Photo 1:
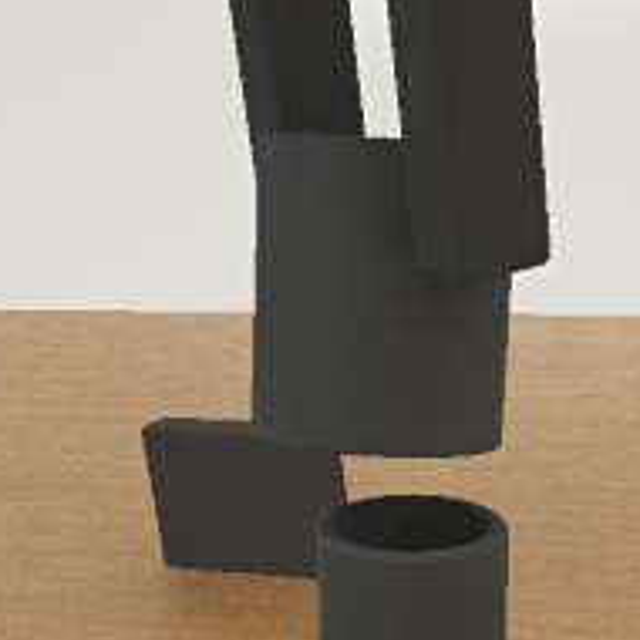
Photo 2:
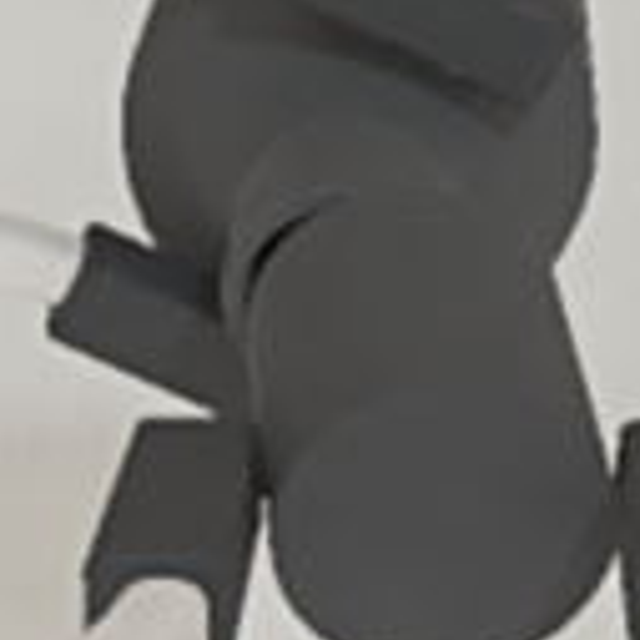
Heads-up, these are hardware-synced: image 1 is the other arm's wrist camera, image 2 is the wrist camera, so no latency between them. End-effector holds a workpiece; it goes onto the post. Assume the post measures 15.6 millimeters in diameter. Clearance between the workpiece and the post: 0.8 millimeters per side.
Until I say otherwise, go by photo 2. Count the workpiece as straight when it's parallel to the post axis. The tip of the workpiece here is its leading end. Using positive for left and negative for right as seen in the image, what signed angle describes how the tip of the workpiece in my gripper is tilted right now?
8°
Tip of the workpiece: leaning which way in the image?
Left
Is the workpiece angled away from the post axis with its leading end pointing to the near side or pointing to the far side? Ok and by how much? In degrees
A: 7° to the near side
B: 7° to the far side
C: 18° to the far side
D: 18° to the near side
A
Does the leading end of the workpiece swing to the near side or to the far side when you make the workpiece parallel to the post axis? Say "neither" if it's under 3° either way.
far side
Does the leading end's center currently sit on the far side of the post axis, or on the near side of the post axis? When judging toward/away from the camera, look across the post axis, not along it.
near side
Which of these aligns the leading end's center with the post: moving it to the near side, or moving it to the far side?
far side
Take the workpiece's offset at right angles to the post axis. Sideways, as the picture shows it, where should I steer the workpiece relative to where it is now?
Further left
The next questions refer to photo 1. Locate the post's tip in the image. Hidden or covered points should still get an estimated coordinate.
(412, 524)
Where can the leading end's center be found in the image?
(376, 440)
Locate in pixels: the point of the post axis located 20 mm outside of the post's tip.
(411, 276)
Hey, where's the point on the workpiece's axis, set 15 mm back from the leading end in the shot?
(384, 251)
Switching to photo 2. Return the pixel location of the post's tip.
(338, 299)
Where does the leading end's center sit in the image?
(405, 324)
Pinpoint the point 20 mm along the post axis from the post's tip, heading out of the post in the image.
(321, 432)
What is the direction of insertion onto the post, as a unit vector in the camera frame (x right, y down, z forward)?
[0.02, -0.42, 0.91]
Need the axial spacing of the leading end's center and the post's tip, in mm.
5.9
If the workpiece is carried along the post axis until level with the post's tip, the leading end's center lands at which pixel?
(407, 287)
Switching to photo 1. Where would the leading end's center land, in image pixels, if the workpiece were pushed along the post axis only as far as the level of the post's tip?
(376, 509)
